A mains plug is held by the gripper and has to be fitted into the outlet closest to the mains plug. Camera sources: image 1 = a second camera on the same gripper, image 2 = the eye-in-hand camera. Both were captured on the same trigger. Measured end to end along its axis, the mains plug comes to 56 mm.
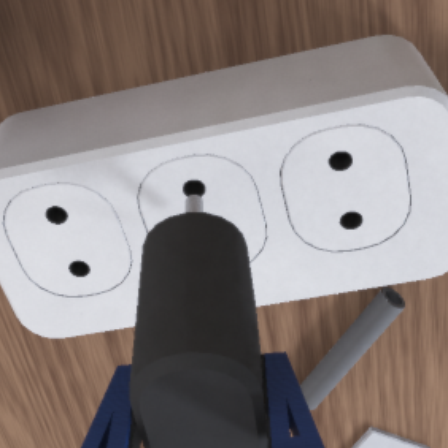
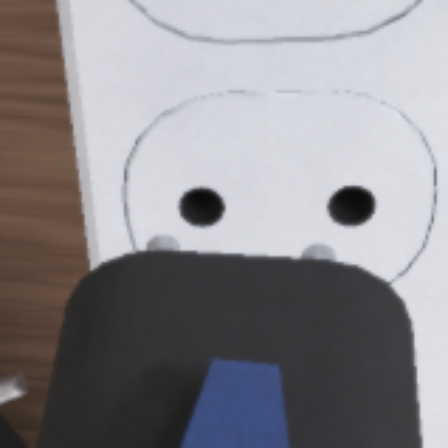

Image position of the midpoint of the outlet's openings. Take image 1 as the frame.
[202, 218]
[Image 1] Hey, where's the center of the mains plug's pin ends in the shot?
[199, 230]
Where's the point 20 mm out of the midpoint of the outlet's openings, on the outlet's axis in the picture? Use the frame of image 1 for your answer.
[202, 269]
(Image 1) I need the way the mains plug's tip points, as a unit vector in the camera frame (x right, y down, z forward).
[0.01, -0.50, 0.86]
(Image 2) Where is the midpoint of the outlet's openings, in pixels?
[275, 207]
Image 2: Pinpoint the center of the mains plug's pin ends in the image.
[240, 251]
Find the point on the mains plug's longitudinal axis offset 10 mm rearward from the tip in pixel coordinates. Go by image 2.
[237, 301]
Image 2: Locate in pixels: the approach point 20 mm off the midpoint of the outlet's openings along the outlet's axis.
[265, 305]
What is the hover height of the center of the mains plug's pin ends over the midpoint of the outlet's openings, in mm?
9.9
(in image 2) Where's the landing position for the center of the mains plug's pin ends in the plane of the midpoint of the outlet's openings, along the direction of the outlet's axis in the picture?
[246, 205]
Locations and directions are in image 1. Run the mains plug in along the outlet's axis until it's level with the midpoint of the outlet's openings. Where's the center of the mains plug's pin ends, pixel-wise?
[200, 206]
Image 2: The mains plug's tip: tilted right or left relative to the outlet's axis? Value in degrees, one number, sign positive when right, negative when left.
-2
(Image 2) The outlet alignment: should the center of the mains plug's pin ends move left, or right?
right
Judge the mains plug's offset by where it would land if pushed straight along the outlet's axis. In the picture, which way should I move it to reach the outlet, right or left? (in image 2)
right
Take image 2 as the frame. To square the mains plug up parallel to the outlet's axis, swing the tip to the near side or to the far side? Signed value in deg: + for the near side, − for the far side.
+1
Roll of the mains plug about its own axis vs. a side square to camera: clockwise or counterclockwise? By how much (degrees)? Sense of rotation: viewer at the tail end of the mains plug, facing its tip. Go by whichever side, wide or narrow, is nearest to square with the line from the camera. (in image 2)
2° clockwise
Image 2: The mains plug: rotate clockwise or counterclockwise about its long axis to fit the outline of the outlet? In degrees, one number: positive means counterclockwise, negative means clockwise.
+6
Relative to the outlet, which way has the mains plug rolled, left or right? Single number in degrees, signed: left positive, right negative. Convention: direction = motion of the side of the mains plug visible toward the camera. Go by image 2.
-6
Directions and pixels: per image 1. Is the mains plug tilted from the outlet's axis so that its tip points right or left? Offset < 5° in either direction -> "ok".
ok
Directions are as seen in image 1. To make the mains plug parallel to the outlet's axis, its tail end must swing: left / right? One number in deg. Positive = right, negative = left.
-1
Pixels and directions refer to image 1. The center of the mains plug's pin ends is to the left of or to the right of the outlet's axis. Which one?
left
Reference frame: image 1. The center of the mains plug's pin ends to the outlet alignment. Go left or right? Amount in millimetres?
0.7 mm right
